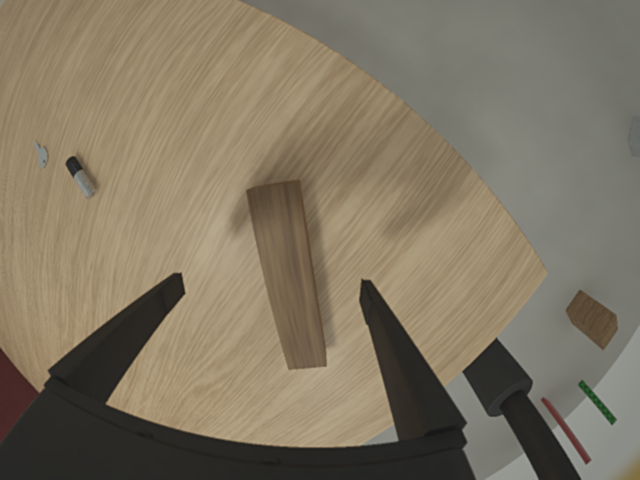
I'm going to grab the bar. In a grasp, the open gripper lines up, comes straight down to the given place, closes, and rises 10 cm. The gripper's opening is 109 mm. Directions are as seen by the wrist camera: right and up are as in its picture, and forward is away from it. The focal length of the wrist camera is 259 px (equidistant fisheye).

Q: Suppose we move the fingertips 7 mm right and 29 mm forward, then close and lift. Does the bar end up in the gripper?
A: No.
